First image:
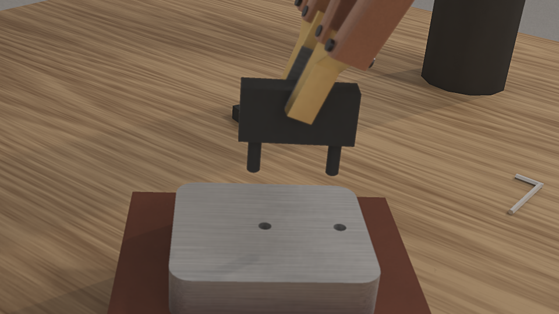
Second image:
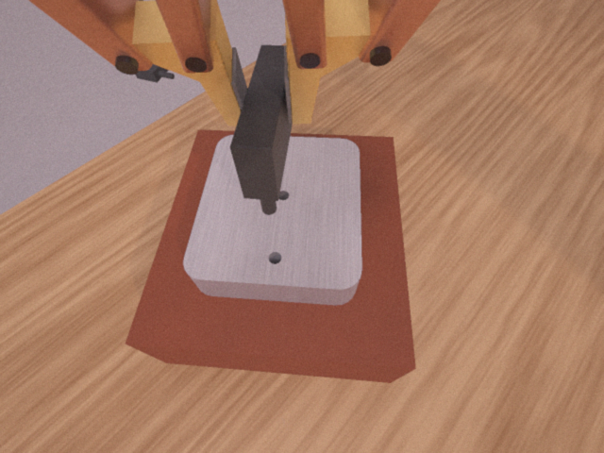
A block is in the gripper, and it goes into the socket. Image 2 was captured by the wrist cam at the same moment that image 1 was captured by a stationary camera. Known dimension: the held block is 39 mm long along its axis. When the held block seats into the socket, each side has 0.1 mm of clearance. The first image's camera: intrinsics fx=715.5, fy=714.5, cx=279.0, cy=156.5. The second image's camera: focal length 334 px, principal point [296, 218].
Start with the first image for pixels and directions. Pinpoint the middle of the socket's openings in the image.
[302, 226]

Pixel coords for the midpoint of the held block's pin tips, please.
[292, 172]

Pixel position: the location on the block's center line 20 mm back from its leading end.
[296, 128]

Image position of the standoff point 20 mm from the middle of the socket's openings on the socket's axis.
[306, 186]

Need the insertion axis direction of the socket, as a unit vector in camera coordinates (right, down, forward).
[-0.07, 0.88, 0.46]

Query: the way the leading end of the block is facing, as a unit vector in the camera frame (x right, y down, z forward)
[-0.07, 0.88, 0.46]

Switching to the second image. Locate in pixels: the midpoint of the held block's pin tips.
[276, 175]

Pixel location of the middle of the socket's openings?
[279, 224]

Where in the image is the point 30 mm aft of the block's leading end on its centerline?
[268, 113]

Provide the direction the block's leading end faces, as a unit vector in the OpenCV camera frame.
[0.03, 0.53, 0.84]

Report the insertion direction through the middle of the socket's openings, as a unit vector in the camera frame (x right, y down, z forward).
[0.03, 0.53, 0.84]

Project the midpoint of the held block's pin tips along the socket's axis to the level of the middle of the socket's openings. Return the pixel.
[280, 212]

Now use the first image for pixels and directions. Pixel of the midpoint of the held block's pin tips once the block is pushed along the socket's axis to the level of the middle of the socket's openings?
[287, 226]

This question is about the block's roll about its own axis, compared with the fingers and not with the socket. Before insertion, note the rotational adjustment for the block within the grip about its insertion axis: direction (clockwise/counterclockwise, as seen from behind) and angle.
Counterclockwise, 8°

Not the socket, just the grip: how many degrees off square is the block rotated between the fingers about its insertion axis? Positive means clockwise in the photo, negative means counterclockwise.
8°

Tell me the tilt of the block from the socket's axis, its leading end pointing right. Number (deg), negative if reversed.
0

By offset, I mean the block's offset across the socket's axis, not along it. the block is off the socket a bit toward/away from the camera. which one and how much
toward, 1.0 mm

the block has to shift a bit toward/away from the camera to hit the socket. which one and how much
away, 1.0 mm

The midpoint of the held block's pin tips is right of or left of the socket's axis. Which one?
left

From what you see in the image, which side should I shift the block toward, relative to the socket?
The right

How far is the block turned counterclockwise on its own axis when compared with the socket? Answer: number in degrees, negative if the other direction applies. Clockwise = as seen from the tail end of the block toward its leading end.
-2

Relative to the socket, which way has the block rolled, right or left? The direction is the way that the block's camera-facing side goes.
left
